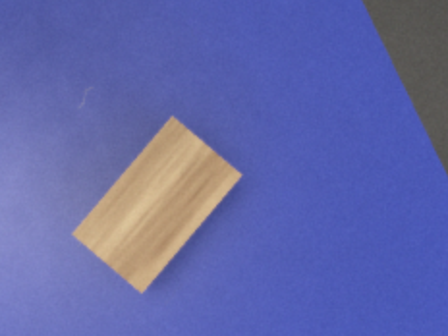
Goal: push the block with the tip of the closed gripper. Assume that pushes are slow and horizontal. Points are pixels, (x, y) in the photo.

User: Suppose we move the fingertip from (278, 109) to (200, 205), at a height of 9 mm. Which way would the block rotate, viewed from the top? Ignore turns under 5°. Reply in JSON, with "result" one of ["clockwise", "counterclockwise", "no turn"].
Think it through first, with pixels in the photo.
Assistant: In the photo, it goes mostly down.
The center of mass is at (157, 205).
The push's line passes right of the center of mass.
Pushing down, right of the center of mass, turns it clockwise.
Answer: {"result": "clockwise"}
